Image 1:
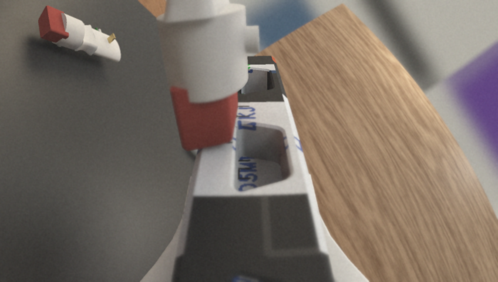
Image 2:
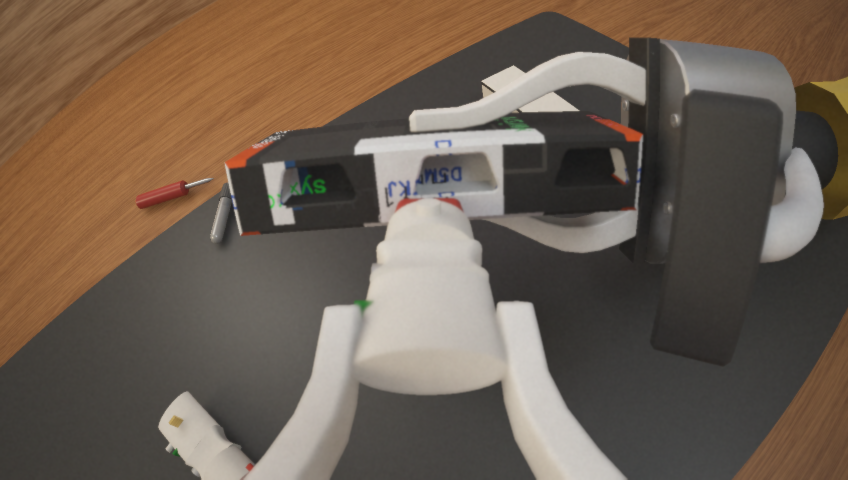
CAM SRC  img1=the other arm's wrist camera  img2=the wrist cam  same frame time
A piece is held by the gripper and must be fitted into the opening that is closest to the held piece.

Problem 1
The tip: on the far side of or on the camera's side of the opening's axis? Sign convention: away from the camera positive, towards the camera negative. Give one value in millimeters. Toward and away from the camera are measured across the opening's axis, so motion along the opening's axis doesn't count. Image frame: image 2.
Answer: 12
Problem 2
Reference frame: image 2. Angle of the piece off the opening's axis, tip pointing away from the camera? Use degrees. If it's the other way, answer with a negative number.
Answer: -1.2
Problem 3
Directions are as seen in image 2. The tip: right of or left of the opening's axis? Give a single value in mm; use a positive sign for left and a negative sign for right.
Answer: 10
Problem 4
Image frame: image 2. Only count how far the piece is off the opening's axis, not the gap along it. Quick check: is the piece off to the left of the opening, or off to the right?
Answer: It's off to the left.
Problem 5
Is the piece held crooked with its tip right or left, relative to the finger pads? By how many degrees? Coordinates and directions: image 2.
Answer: right, 0.6°
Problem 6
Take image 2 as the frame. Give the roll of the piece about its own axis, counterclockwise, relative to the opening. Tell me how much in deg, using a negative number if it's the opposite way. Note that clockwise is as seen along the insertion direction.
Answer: -3.1
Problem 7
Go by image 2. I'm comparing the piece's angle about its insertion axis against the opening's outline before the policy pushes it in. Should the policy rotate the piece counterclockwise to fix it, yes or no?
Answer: Yes.
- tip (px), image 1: [214, 123]
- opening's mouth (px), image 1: [260, 149]
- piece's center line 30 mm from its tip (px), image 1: [201, 10]
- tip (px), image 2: [429, 215]
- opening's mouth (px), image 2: [456, 174]
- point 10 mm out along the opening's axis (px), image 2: [457, 183]
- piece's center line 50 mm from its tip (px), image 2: [429, 299]
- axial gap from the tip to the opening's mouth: 2 mm
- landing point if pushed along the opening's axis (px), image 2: [429, 212]
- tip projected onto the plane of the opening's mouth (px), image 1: [214, 129]
